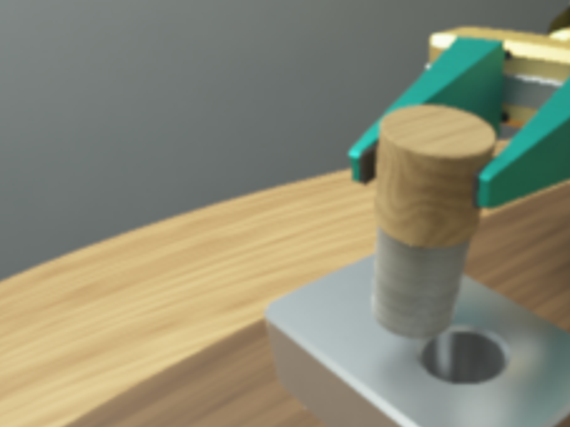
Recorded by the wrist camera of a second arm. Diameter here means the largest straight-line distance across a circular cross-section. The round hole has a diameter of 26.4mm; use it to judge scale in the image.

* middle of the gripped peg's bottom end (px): [413, 308]
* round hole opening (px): [463, 352]
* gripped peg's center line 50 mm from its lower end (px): [433, 166]
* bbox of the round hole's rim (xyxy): [421, 327, 505, 381]
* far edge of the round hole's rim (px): [462, 327]
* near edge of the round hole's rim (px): [464, 381]
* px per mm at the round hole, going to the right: 3.2
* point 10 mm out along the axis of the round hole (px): [464, 327]
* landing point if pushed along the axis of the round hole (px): [413, 339]
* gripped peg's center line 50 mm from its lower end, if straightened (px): [410, 154]
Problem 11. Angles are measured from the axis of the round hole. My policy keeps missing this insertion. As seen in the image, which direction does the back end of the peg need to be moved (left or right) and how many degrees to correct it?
Left, 7.1 degrees
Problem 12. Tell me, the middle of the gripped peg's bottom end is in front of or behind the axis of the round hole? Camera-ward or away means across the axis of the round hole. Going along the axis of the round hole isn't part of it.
behind
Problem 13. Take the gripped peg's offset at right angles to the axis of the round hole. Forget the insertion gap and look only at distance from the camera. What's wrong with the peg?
Too far from the camera.
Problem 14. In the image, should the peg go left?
No
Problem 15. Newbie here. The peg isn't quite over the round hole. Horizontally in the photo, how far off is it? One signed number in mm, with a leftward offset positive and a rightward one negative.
+15.7 mm
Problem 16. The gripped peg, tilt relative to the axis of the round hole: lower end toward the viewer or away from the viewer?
away
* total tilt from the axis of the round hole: 10.8°
